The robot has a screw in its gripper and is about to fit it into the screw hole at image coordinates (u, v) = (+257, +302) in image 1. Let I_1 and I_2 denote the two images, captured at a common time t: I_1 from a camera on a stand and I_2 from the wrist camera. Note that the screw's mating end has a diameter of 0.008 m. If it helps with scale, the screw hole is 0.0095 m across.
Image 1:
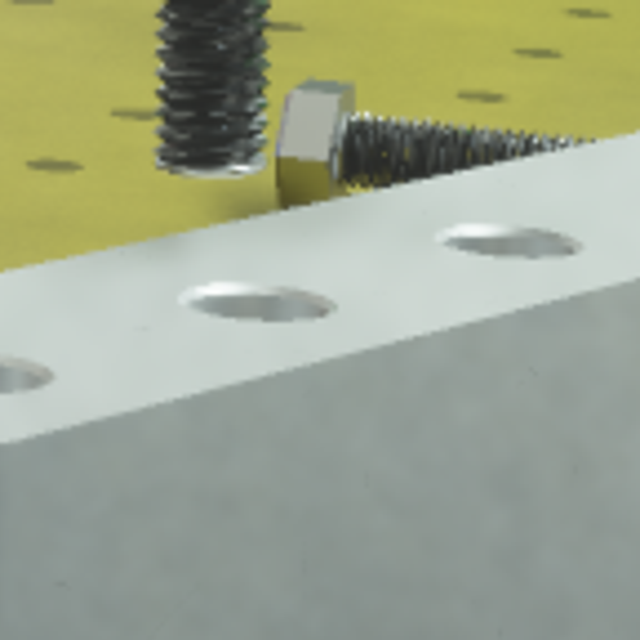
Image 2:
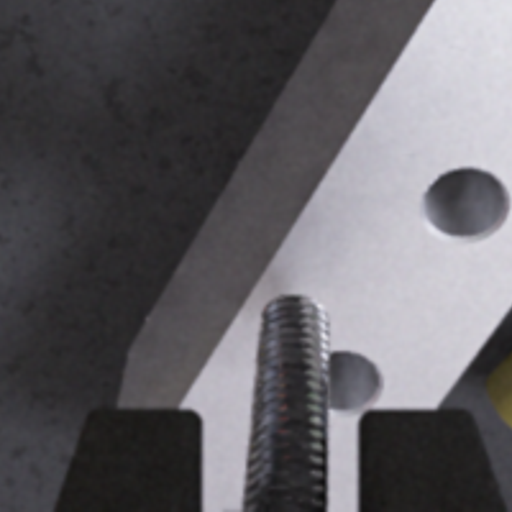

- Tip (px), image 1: (210, 167)
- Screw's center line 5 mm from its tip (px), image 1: (212, 91)
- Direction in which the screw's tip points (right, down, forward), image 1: [0.00, 0.91, 0.42]
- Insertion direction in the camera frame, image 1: [-0.05, 0.90, 0.43]
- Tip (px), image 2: (294, 320)
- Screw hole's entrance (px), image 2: (341, 384)
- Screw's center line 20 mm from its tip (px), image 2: (286, 492)
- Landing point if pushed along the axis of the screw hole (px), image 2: (293, 284)
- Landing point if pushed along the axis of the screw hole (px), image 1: (205, 247)

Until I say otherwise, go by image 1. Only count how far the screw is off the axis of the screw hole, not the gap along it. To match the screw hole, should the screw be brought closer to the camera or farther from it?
Closer

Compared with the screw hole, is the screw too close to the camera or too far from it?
Too far

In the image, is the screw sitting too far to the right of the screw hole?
No

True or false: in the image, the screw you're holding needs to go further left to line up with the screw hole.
False

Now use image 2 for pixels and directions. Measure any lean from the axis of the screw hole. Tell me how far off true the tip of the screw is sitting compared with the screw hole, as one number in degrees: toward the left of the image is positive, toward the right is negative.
-3°

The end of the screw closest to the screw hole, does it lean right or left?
It leans right.
